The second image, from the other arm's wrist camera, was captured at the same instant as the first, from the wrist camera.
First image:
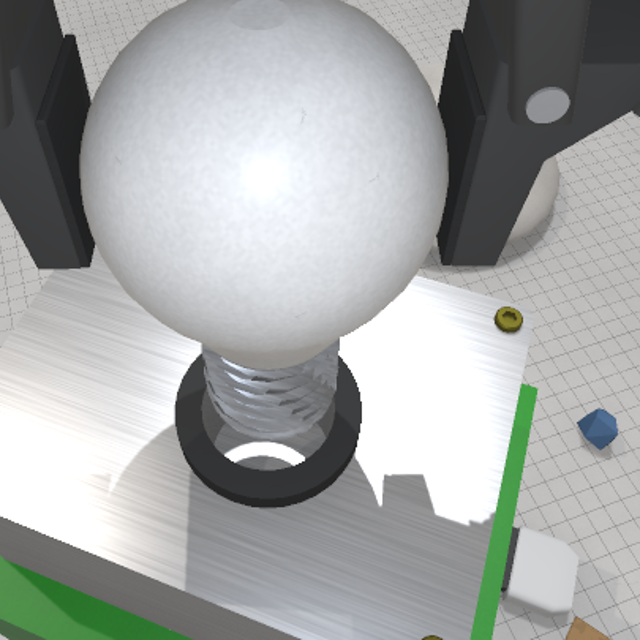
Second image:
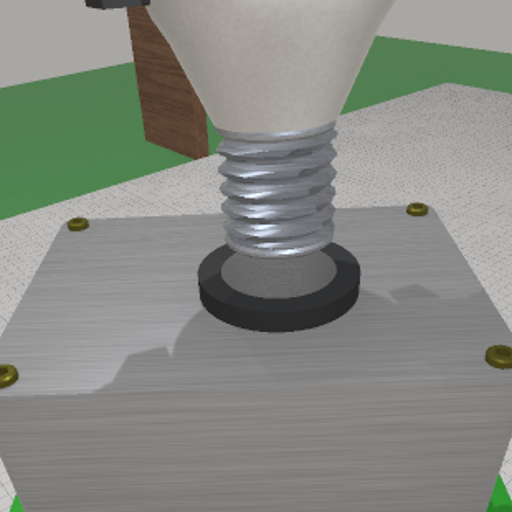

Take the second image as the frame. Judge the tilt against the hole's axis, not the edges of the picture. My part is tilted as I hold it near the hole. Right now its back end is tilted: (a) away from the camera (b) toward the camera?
a
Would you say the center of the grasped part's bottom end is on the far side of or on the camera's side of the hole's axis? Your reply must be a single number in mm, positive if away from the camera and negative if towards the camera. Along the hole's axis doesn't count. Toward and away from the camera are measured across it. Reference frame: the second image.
1.5
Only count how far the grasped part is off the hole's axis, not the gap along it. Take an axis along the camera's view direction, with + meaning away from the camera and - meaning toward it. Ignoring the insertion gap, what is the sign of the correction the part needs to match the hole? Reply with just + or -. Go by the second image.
-
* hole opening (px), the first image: (268, 405)
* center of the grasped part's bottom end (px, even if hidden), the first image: (271, 384)
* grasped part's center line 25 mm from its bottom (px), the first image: (269, 309)
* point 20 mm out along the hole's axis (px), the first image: (265, 357)
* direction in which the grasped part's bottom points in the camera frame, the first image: [0.02, 0.65, 0.76]
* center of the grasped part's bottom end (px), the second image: (279, 238)
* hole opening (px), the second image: (278, 268)
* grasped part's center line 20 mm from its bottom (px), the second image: (276, 148)
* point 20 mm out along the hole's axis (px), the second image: (277, 185)
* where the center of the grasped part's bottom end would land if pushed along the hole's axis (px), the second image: (279, 265)
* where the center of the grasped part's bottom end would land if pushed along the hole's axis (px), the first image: (272, 400)
